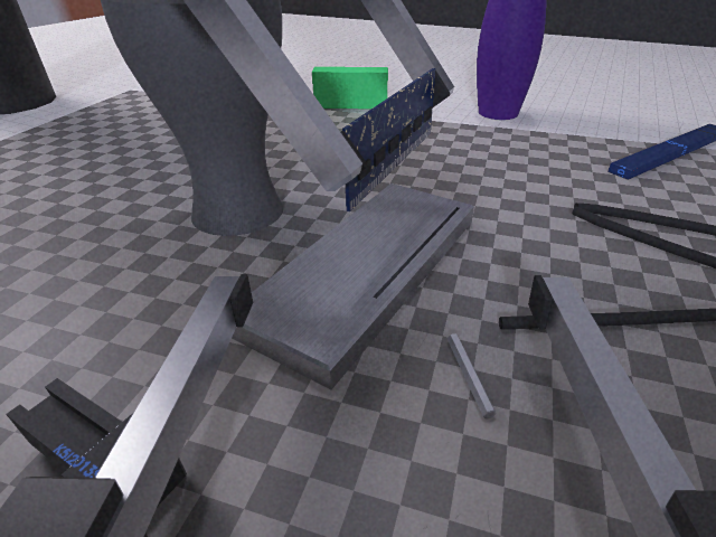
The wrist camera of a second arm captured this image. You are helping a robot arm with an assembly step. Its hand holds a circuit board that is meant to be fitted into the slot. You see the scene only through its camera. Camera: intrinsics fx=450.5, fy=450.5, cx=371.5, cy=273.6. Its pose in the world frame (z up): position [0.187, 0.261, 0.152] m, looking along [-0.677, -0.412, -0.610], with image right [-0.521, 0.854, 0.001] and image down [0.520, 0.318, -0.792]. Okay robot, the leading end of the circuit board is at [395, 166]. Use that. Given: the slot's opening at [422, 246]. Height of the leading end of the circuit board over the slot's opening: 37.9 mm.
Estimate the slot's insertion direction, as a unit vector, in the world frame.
[0.00, 0.00, -1.00]

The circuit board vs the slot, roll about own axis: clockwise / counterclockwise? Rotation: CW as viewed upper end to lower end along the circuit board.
counterclockwise

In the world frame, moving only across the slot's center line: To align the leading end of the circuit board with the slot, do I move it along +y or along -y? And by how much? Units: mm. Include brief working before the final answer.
Move right ≈ 14.8 mm, along [-0.44, 0.90, 0.00]
Move farther from the camera ≈ -6.1 mm, along [-0.90, -0.44, 0.00]
y: 14.8 × 0.9 + -6.1 × -0.44 = 16.0 mm
=> +y, 16.0 mm

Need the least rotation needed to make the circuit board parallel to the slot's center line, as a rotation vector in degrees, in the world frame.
[0, 0, 0]

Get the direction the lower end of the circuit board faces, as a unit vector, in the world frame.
[0.00, 0.01, -1.00]

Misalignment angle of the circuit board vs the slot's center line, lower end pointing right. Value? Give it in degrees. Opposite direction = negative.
0

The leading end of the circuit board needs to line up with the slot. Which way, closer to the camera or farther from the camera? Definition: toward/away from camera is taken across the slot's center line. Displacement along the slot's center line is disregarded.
closer

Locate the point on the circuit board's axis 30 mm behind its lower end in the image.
[397, 97]

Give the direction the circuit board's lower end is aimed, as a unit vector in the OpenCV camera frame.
[0.00, 0.79, 0.61]

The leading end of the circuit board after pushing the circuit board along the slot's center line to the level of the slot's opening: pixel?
[392, 237]

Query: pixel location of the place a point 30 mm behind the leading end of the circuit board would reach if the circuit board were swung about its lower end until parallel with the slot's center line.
[397, 97]
